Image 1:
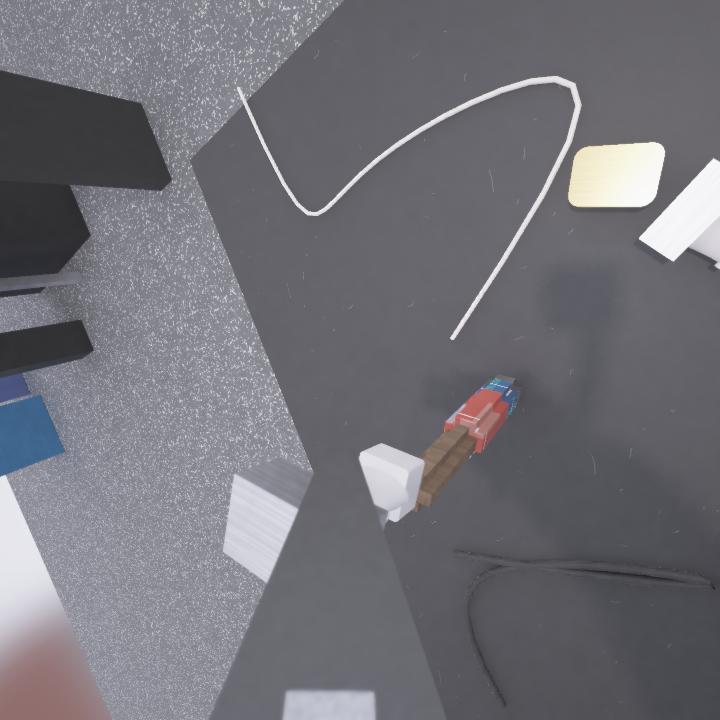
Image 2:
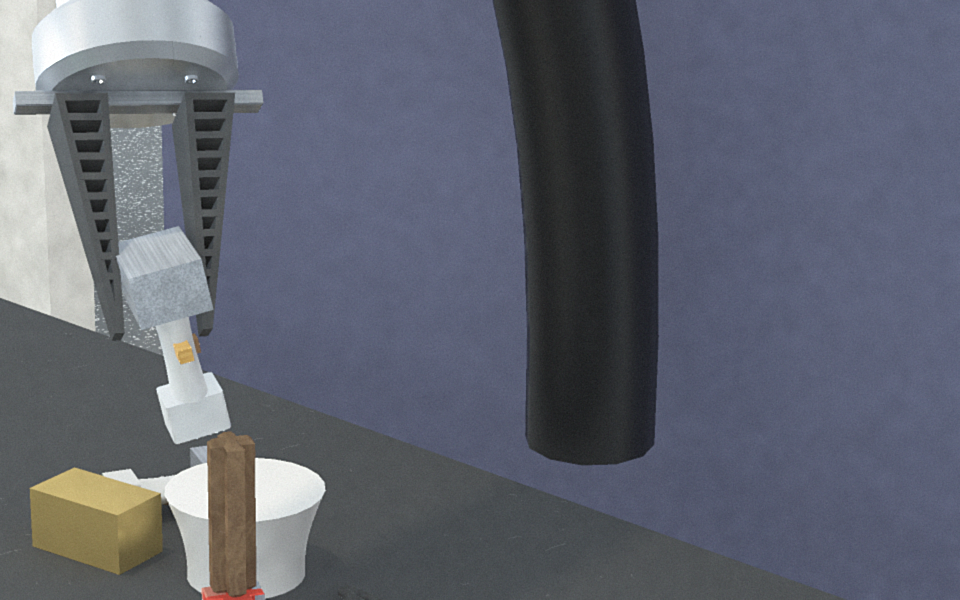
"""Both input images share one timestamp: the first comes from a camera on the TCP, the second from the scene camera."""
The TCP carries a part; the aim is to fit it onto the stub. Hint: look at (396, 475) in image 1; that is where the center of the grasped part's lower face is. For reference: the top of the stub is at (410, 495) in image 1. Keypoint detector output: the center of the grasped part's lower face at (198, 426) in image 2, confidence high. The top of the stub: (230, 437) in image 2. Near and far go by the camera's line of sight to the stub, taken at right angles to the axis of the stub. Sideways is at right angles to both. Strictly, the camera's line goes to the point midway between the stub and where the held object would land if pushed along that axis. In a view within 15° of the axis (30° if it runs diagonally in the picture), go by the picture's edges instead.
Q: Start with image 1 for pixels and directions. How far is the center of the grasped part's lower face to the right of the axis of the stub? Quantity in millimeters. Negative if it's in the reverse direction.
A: -10
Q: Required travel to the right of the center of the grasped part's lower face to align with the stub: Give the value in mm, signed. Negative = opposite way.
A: 10
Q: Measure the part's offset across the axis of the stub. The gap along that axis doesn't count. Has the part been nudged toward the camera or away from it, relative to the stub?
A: Toward it
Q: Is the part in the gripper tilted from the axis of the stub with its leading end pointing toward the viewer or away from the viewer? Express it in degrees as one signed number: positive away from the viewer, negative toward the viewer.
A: 10.2
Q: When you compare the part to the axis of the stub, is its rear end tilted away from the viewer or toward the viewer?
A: Toward
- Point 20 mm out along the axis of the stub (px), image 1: (387, 521)
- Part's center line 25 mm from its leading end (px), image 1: (365, 494)
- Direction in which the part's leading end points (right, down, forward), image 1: [0.53, -0.05, 0.85]
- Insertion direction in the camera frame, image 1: [0.55, -0.25, 0.80]
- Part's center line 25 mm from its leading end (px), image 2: (182, 365)
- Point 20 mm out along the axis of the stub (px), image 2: (230, 387)
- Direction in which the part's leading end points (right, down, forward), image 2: [0.17, 0.91, 0.37]
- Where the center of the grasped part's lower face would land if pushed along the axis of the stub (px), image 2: (198, 445)
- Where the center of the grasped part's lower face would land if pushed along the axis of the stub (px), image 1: (405, 466)
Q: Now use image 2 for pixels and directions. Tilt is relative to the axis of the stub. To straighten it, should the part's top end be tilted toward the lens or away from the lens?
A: Away from the lens, 3.2 degrees.
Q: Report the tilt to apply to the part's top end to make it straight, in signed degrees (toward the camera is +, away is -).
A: -3.2°
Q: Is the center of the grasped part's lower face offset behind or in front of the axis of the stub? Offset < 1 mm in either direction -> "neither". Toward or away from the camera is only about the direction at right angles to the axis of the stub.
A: In front
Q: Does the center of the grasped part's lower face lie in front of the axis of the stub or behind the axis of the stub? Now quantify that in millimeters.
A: 7 mm in front
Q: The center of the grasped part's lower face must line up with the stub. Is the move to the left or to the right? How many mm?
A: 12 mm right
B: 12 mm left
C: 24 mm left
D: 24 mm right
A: A
